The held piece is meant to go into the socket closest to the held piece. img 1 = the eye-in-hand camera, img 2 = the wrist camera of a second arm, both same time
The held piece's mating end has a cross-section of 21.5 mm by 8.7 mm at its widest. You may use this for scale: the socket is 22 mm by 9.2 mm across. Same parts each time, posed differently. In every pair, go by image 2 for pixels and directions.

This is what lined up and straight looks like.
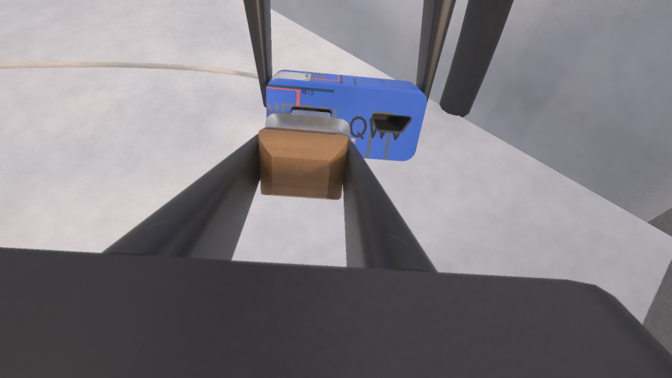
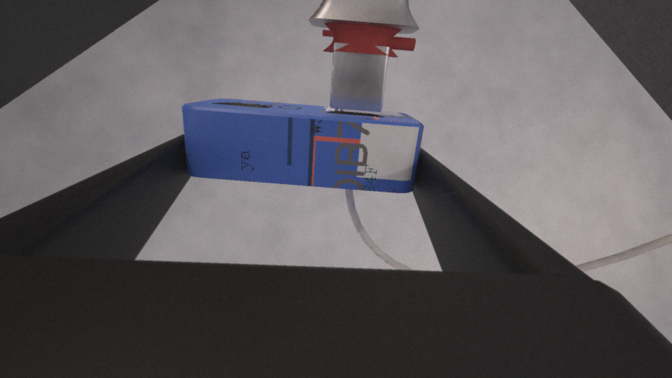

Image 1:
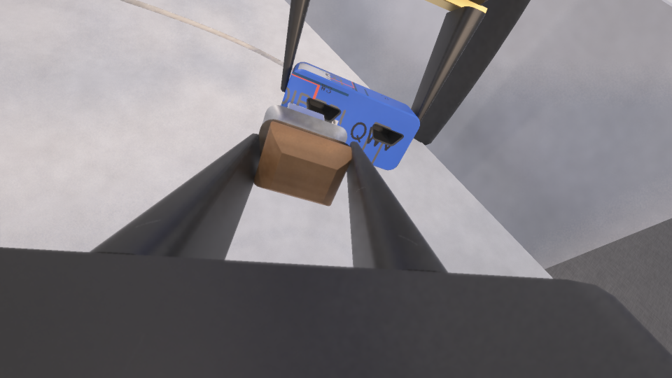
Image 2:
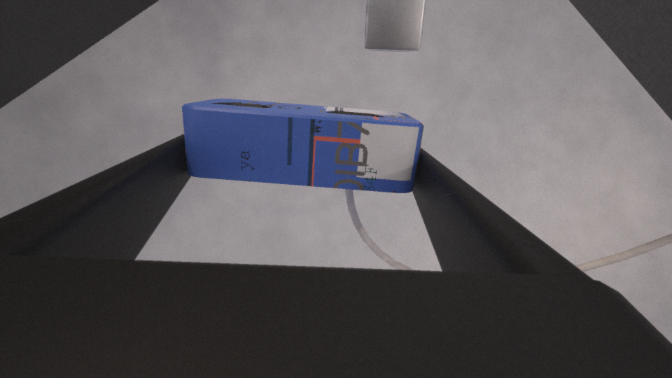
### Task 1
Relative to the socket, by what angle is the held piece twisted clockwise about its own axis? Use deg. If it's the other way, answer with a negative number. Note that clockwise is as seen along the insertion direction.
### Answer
-0.9
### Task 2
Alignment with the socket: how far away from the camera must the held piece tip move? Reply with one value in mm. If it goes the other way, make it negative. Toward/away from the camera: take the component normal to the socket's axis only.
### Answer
+0.3
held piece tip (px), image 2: [390, 50]
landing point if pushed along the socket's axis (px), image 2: [382, 116]
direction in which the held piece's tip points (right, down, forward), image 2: [-0.03, 0.94, 0.33]
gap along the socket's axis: 25.3 mm
